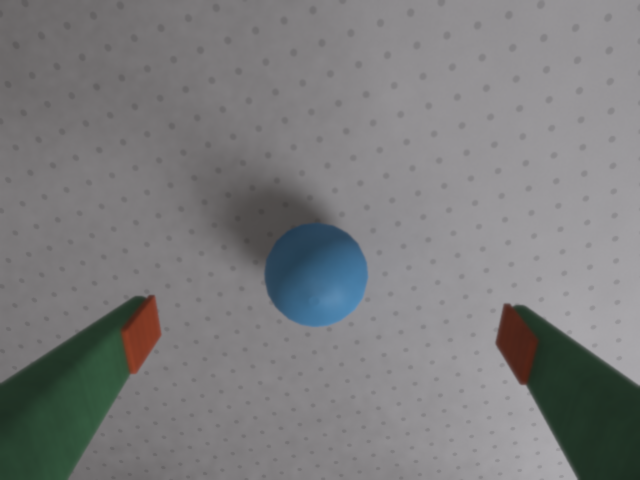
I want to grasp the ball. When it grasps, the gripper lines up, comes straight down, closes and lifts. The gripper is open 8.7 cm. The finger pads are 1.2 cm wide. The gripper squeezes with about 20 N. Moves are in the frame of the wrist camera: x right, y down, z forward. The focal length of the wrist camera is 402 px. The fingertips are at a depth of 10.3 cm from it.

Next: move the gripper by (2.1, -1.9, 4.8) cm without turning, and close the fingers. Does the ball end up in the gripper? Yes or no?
No

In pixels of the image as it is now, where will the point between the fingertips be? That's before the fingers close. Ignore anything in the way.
(381, 242)

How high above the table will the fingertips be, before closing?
1.9 cm

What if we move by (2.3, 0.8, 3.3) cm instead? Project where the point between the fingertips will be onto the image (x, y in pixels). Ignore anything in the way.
(394, 322)

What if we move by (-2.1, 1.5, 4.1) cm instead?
(267, 338)

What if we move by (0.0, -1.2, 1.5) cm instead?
(326, 268)

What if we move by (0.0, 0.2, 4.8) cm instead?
(324, 297)

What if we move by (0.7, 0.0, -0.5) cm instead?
(355, 322)

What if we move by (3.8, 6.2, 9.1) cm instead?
(401, 410)

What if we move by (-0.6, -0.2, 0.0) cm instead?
(303, 310)
